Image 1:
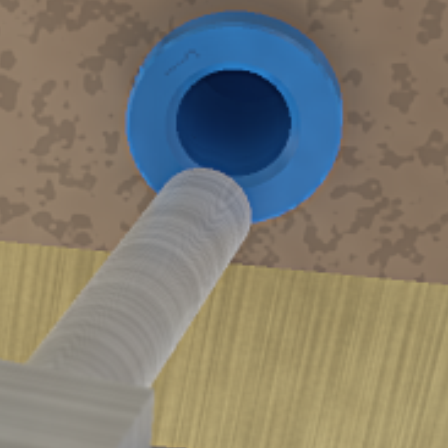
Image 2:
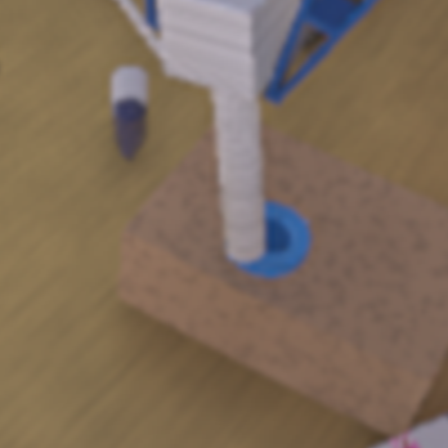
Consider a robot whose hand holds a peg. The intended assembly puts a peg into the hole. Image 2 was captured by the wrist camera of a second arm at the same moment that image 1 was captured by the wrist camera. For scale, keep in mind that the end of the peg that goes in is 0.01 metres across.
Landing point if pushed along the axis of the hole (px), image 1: (207,206)

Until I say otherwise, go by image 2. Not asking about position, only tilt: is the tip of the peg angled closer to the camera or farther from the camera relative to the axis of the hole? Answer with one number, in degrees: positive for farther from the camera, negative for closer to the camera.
-3

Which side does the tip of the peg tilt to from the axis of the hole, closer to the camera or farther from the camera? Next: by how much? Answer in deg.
Closer, 3°

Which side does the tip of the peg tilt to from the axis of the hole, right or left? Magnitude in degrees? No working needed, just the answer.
Right, 10°

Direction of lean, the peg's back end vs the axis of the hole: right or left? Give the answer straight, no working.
Left

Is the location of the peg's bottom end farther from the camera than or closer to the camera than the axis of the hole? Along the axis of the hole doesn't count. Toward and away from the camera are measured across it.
Closer

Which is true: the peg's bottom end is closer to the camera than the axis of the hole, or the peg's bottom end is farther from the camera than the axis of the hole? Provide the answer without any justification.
Closer
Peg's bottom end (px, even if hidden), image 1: (206,209)
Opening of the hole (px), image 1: (232,126)
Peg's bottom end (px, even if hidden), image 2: (245,250)
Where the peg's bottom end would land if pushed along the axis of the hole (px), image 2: (245,252)
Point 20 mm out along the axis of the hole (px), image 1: (219,194)
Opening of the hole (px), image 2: (268,232)
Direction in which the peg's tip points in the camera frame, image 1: [0.36, -0.38, 0.85]
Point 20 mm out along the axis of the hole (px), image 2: (279,181)
